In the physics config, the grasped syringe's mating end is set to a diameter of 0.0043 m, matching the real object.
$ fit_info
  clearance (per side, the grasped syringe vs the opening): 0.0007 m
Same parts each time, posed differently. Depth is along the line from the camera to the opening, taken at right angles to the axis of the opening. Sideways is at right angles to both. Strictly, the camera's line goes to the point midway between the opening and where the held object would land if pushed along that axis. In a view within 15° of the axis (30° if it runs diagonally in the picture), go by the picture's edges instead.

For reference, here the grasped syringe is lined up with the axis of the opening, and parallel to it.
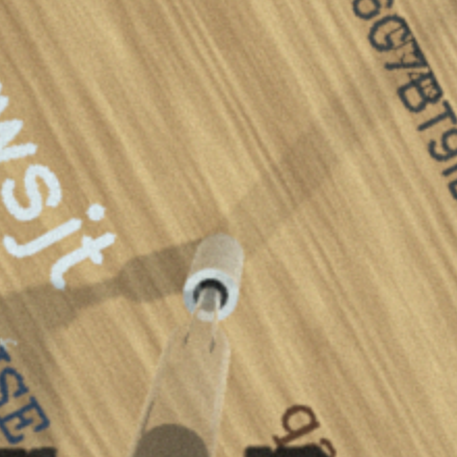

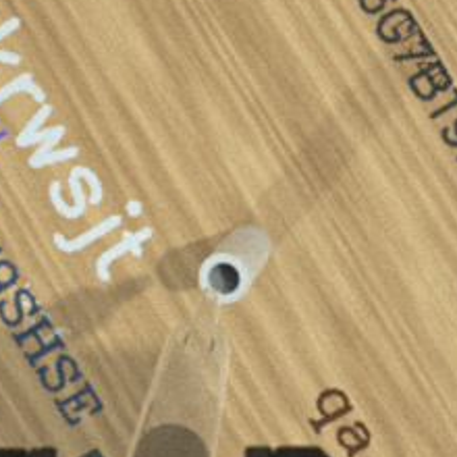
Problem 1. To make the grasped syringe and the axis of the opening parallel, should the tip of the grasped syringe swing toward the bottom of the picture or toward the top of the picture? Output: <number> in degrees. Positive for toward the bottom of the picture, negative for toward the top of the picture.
1.1
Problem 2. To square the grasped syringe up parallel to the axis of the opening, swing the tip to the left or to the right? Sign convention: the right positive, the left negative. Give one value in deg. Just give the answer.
8.7
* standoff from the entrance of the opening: 11.8 mm

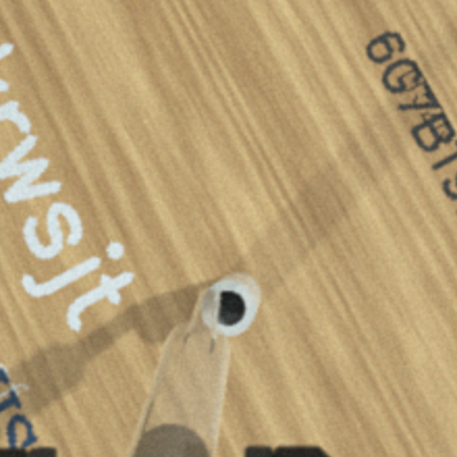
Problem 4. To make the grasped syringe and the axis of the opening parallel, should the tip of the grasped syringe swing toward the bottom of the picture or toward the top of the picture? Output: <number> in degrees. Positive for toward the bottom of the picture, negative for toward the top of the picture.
13.4
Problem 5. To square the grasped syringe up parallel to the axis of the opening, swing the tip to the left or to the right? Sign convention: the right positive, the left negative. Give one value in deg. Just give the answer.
0.9
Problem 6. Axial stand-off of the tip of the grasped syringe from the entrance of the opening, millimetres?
Unclear when looking along the axis: about 0 to 11 mm. A look from the side would help.

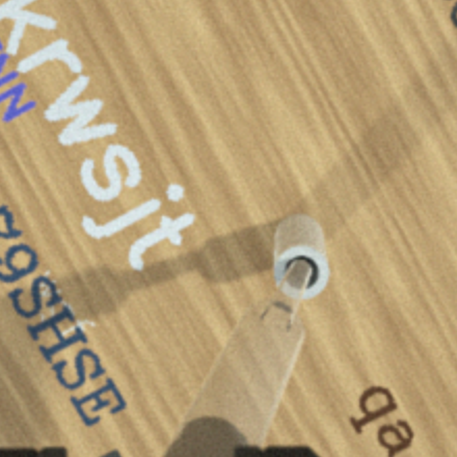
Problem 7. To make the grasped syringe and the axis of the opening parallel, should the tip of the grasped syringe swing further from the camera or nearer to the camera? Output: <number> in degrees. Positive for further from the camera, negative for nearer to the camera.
3.6
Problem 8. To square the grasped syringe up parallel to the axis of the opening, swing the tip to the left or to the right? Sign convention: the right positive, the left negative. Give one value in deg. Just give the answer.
-11.0
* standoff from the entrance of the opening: 2.7 mm

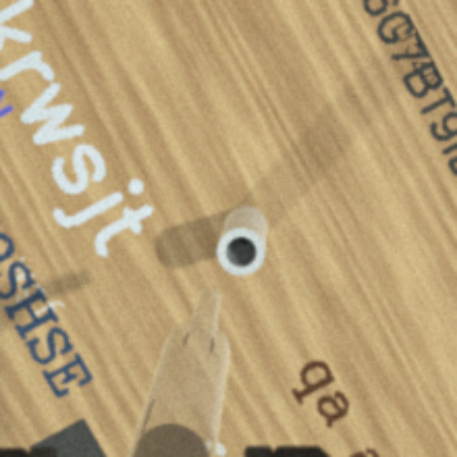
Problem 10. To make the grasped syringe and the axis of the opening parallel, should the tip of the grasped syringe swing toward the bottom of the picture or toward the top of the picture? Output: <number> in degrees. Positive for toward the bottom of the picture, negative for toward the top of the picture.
2.1
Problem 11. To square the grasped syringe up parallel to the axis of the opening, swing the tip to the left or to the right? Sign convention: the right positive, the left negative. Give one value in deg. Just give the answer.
-0.1
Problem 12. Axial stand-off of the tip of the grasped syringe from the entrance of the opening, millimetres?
Unclear when looking along the axis: about 16 to 35 mm. A look from the side would help.

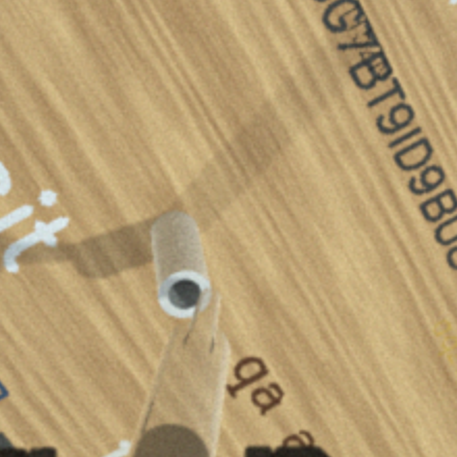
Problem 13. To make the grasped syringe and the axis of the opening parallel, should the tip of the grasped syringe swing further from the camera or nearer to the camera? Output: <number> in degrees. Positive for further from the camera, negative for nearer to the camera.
-14.1
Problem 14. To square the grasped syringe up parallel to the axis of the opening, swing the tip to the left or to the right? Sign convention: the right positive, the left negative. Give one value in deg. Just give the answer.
-8.2
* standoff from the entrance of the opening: 5.8 mm

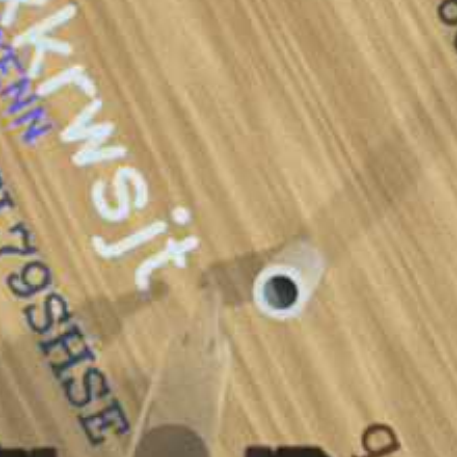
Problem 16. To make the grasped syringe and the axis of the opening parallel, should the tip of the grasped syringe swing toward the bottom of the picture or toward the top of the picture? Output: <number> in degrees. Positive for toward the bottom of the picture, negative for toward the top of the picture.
4.6
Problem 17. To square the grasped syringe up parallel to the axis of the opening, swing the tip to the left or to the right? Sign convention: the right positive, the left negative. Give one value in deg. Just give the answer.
9.1
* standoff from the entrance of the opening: 1.9 mm

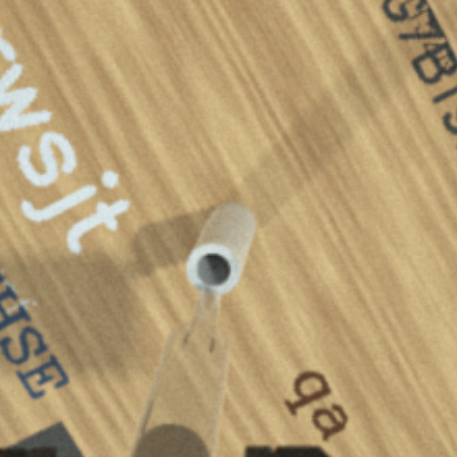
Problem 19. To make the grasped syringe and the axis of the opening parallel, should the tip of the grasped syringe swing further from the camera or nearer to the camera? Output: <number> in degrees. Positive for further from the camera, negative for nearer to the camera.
-5.9
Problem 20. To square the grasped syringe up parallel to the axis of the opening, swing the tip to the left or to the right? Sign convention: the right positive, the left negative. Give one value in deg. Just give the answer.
2.6
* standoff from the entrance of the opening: 3.0 mm
